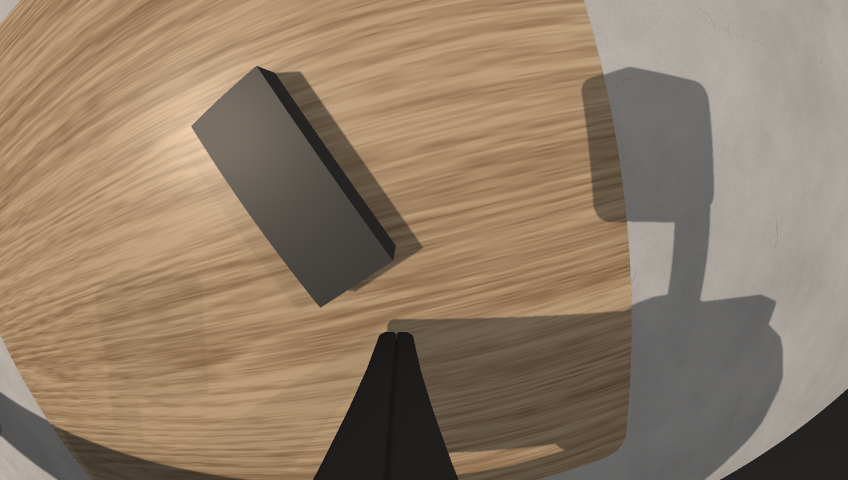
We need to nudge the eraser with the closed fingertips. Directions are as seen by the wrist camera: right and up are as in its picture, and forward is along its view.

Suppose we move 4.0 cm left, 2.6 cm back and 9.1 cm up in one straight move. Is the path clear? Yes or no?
No

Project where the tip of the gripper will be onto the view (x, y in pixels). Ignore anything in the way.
(249, 14)

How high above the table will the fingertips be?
0.5 cm
